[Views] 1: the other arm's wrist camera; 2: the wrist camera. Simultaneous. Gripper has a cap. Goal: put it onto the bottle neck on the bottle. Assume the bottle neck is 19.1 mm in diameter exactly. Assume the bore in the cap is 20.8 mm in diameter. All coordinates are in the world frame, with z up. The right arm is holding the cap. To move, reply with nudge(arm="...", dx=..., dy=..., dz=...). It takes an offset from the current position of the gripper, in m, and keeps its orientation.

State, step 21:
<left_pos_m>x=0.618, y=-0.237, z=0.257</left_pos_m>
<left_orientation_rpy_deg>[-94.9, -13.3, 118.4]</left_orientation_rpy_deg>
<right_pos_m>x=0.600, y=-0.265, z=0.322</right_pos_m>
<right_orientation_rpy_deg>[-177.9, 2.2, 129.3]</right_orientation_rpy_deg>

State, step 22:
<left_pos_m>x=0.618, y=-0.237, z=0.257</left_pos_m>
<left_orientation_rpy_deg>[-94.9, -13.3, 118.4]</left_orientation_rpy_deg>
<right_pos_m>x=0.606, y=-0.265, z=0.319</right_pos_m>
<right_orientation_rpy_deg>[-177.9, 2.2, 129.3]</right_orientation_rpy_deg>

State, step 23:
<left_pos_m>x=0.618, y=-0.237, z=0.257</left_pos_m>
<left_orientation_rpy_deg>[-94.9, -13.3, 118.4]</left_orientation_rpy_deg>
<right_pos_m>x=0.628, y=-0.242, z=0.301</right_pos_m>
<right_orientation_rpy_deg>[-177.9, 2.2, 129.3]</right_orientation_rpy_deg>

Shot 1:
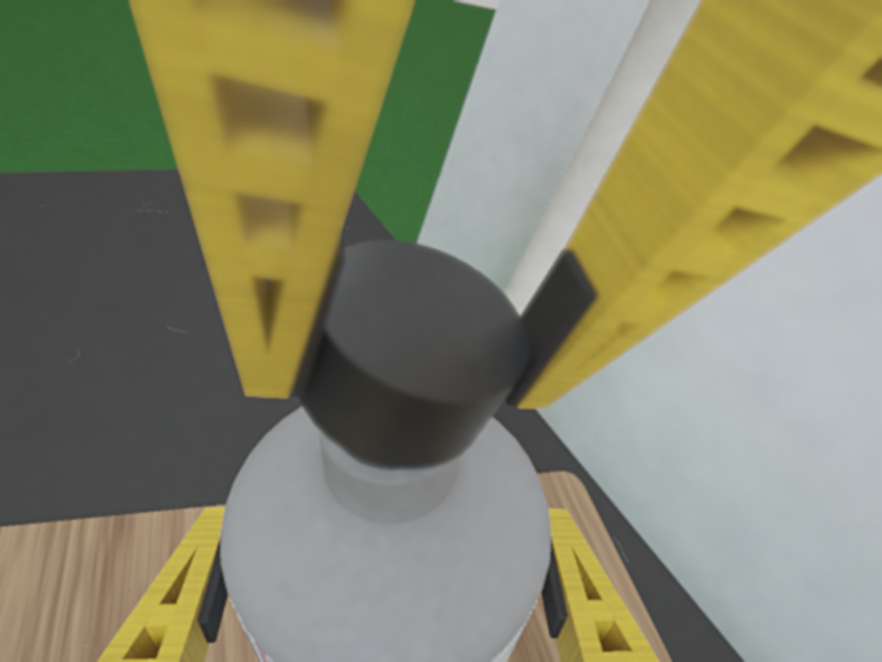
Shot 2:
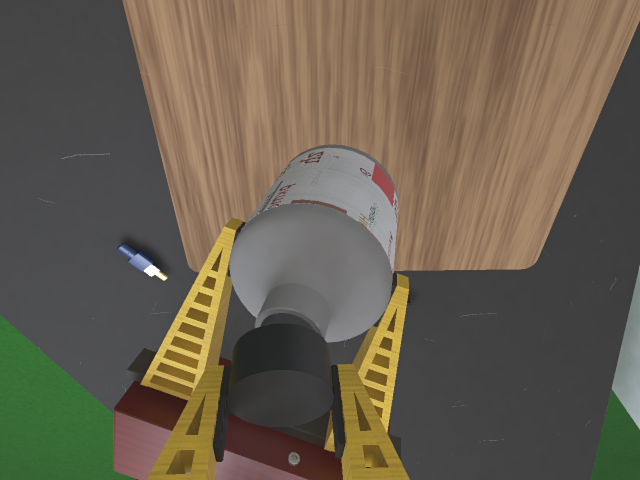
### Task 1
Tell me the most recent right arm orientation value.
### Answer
[-177.9, 2.2, 129.3]

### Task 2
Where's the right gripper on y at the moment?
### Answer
-0.242 m

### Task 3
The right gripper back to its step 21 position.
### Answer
nudge(arm="right", dx=-0.028, dy=-0.023, dz=0.021)
